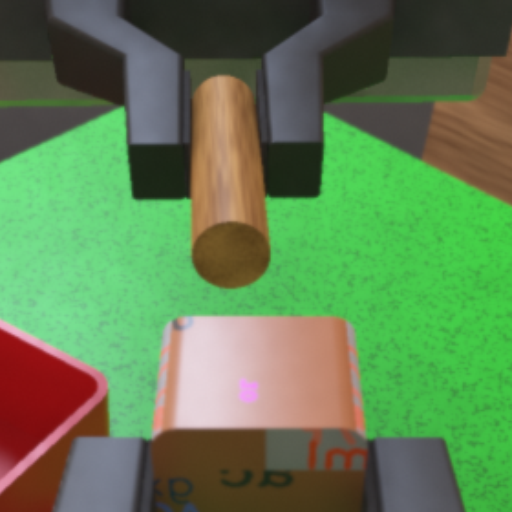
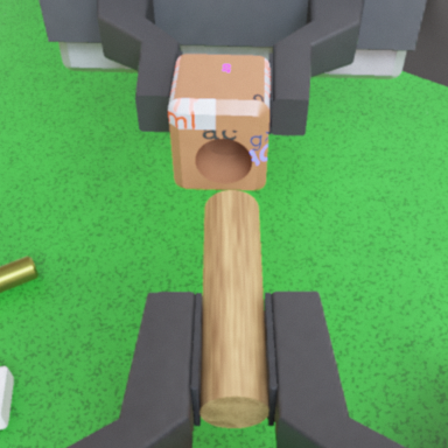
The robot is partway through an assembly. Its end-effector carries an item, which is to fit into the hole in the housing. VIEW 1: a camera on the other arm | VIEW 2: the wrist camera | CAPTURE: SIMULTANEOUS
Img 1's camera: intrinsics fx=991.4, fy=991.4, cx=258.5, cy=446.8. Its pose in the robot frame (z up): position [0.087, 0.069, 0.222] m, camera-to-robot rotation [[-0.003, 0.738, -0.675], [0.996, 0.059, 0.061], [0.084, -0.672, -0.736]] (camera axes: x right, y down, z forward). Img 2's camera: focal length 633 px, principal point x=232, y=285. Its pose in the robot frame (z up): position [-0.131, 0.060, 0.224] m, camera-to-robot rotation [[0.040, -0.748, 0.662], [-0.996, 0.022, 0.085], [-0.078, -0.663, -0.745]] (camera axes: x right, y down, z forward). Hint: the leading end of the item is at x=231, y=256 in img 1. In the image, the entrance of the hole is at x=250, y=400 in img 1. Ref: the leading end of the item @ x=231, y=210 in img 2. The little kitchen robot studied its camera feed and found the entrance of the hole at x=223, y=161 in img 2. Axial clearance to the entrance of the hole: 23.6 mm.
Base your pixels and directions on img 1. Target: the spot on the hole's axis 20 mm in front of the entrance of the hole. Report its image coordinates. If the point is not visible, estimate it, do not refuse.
x=251, y=306
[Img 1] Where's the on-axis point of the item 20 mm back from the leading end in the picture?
x=227, y=185
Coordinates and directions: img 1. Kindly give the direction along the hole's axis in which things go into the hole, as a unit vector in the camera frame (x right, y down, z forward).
[0.00, 0.72, -0.70]
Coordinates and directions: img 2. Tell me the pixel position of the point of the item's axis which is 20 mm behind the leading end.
x=232, y=283
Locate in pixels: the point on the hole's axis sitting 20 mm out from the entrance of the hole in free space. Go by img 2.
x=219, y=219
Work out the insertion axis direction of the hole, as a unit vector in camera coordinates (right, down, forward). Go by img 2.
[0.04, -0.77, 0.64]
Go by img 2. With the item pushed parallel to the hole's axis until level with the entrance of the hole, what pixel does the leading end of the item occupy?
x=235, y=141
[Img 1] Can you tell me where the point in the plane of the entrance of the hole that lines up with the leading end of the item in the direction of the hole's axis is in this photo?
x=227, y=363
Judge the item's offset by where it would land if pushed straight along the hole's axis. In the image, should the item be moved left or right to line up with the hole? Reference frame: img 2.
Left
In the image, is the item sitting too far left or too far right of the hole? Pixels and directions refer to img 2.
Right
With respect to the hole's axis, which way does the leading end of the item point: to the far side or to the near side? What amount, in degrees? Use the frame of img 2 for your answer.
1 deg to the near side
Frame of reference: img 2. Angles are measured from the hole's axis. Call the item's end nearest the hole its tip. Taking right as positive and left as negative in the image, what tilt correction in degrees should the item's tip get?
3°
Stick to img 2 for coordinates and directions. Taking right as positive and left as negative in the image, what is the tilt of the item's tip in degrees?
-3°
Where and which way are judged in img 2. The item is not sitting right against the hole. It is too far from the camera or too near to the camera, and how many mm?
Too near to the camera, by 6.5 mm.
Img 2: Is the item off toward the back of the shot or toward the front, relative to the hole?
Toward the front
